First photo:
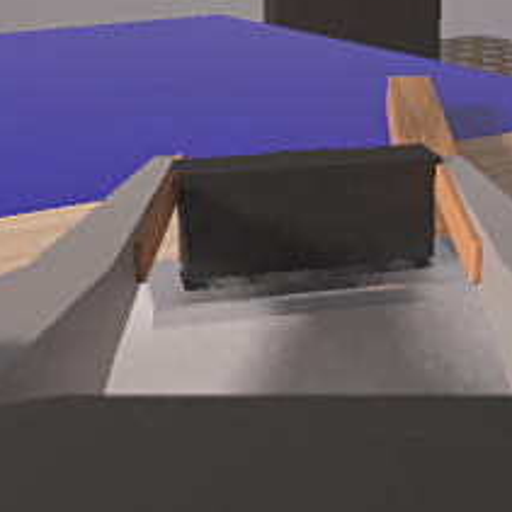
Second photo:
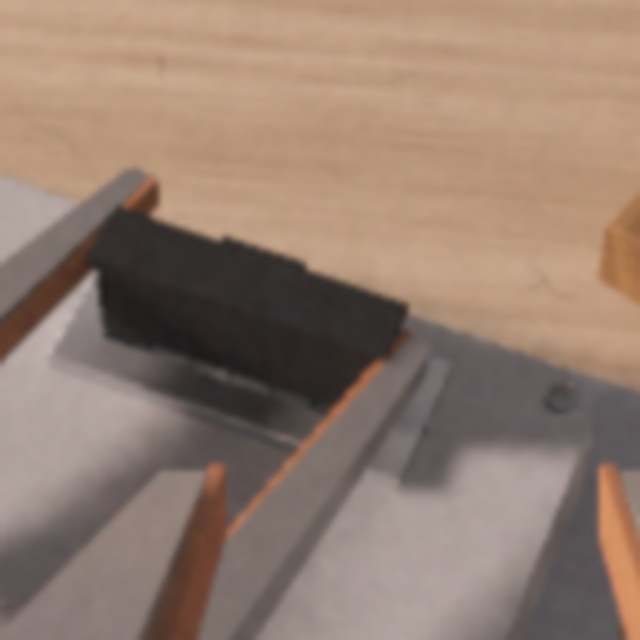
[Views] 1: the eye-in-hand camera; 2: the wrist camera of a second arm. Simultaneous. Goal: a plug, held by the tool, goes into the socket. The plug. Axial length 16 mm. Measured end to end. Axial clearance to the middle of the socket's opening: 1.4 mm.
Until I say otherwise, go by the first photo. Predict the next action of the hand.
It's lined up and straight, so guide it straight in.
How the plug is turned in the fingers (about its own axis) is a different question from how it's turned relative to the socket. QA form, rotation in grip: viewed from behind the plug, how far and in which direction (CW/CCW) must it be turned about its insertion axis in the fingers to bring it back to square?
14° CW
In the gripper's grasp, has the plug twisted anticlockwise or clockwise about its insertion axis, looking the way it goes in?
Anticlockwise
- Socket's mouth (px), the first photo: [307, 268]
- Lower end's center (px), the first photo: [307, 260]
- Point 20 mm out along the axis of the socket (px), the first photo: [307, 144]
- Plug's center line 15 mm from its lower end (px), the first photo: [307, 167]
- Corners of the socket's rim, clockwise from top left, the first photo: [177, 269], [416, 247], [436, 267], [185, 291]
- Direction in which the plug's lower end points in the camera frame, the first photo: [0.00, 0.98, 0.19]
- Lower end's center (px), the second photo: [250, 352]
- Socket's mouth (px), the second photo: [250, 358]
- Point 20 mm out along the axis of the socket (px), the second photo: [246, 270]
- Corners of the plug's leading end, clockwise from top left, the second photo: [129, 281], [399, 374], [375, 425], [102, 329]
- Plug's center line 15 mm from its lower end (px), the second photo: [247, 286]
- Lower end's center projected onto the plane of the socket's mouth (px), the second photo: [250, 357]
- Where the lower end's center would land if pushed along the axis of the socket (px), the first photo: [307, 268]
